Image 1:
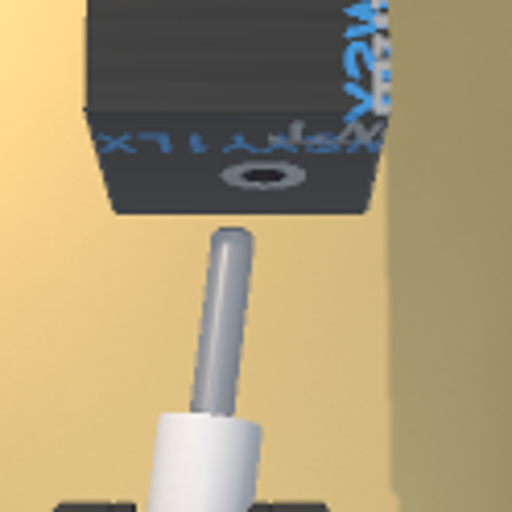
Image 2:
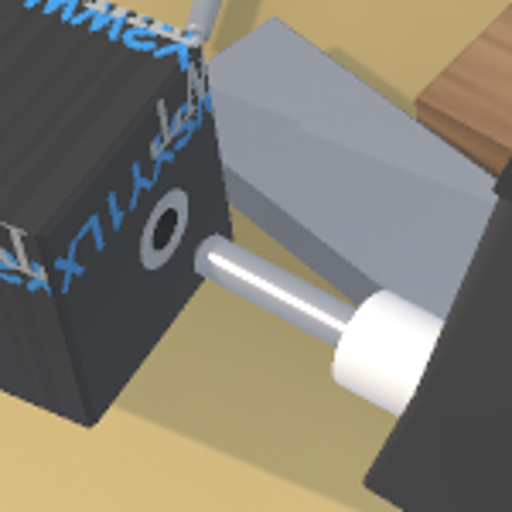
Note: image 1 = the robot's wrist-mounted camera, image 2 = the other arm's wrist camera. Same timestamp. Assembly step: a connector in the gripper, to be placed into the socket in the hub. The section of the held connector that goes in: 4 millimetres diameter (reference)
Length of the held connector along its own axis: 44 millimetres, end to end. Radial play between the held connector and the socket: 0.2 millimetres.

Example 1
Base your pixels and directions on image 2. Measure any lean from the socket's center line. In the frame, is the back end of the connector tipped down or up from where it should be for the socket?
down
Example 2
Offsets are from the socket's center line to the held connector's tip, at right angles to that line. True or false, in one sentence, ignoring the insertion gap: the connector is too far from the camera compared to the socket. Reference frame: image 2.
False, it is not too far from the camera.
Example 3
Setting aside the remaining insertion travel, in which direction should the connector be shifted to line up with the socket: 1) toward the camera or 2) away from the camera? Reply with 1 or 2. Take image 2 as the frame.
2
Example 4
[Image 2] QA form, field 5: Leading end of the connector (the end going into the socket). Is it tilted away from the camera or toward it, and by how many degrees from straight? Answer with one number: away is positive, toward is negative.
3°
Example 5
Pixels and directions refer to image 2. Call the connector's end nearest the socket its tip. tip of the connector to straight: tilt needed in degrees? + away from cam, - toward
-3°
